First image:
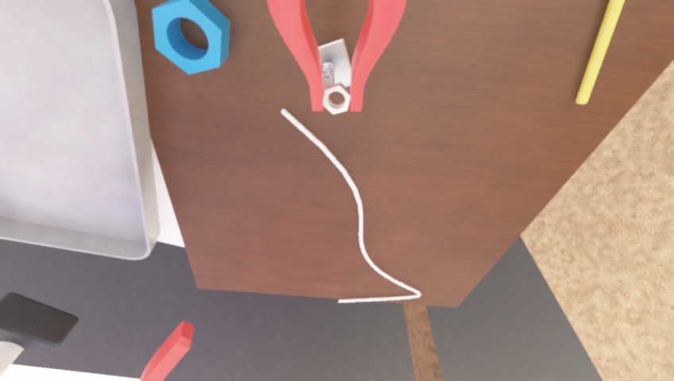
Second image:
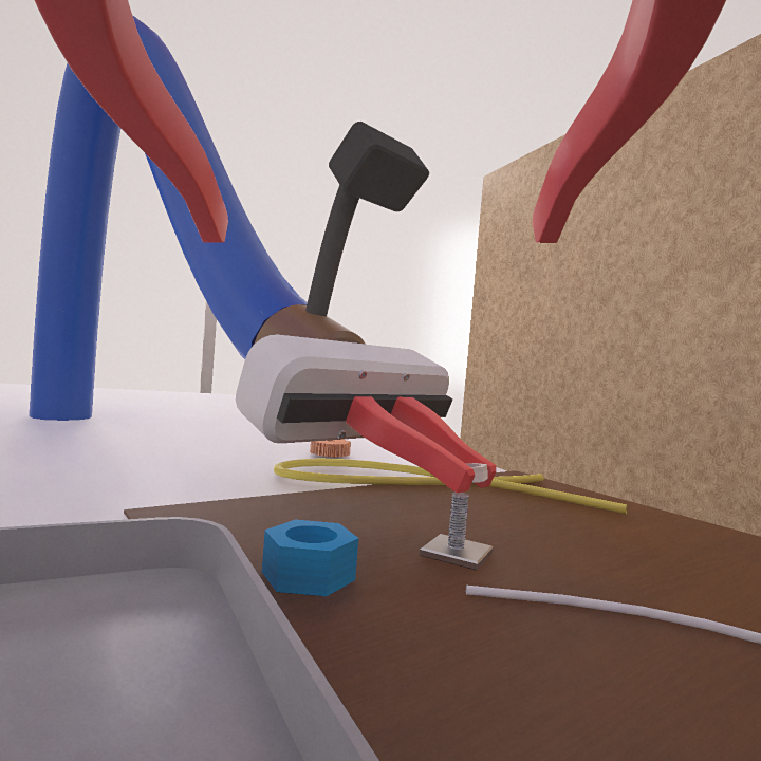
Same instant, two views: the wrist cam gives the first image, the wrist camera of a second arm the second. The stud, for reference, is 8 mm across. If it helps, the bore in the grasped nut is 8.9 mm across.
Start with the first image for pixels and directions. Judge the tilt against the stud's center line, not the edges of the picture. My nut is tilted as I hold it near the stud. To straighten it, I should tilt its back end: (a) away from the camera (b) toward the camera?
a
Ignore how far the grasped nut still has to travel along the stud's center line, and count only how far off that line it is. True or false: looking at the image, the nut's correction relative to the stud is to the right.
False
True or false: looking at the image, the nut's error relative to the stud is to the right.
True
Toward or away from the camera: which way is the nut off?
Away from the camera
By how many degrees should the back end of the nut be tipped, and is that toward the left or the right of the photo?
4°, toward the right.
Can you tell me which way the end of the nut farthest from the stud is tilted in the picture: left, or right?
Left
